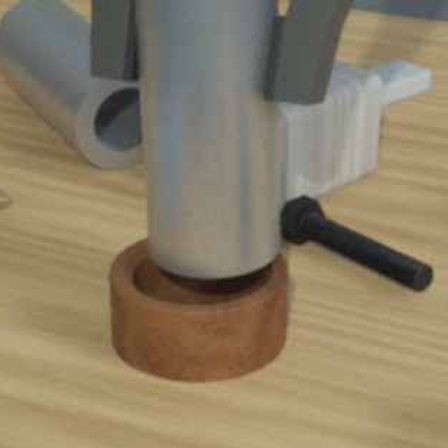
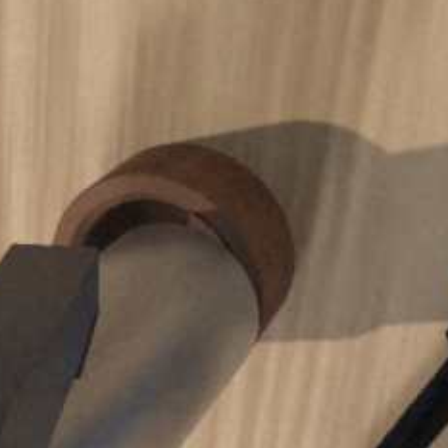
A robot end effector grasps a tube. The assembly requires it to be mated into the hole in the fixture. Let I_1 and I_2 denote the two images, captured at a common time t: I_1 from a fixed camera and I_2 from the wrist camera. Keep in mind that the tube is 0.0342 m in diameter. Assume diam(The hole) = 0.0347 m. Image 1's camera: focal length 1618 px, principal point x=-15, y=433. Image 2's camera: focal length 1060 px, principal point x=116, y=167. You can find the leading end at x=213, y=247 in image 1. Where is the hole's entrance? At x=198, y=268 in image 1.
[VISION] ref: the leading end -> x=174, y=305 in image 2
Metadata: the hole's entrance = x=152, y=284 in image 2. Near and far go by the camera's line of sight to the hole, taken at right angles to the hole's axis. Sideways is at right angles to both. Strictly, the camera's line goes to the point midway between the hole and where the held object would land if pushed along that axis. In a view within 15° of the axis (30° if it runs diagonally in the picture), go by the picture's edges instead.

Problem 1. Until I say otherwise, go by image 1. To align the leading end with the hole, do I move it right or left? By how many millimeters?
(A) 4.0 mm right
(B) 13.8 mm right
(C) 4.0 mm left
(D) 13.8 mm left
C

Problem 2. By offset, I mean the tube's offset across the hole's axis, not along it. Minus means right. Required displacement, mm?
4.0 mm

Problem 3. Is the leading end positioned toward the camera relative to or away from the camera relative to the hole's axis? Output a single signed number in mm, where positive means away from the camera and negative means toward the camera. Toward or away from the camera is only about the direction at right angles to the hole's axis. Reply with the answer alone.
5.1

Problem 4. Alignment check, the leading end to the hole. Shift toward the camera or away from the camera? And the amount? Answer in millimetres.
Toward, 5.1 mm

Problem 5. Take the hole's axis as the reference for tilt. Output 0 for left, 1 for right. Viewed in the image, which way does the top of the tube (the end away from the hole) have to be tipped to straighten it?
1

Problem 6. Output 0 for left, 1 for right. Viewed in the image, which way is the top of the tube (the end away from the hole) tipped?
0
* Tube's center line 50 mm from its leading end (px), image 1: x=208, y=65
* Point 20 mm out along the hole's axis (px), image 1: x=198, y=199
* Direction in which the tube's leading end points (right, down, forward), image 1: [0.10, 0.83, 0.54]
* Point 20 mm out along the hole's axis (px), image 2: x=109, y=327
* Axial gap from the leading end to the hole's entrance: 3.6 mm
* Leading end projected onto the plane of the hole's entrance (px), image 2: x=181, y=298
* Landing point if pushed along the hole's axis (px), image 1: x=213, y=259
